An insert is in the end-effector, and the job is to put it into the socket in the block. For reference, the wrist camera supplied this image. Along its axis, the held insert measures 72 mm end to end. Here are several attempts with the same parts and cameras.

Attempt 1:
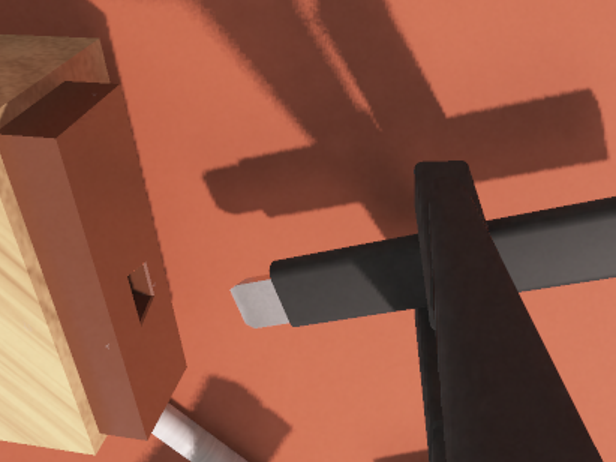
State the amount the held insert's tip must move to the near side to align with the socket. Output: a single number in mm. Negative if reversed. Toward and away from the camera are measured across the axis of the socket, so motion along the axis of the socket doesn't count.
3.8
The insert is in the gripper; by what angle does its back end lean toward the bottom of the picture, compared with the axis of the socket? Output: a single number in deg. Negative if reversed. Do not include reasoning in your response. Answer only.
-14
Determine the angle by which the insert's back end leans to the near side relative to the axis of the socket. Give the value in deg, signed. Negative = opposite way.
11
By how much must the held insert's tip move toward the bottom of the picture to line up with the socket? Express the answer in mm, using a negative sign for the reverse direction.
-0.1
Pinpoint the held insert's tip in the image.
(241, 301)
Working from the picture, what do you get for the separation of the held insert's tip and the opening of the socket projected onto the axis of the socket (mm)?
17.6 mm

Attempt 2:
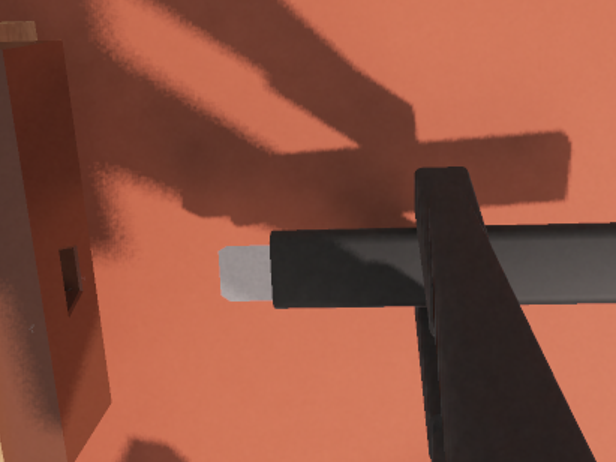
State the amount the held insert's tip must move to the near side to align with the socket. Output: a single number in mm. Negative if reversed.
5.4
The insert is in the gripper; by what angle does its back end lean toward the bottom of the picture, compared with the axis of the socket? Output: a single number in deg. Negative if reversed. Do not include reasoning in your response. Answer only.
0
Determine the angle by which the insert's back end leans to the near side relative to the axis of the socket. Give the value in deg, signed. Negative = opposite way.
4
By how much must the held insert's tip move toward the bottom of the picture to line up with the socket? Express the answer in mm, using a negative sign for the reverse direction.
0.1
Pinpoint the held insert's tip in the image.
(222, 270)
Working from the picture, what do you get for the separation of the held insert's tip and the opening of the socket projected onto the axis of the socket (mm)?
23.3 mm
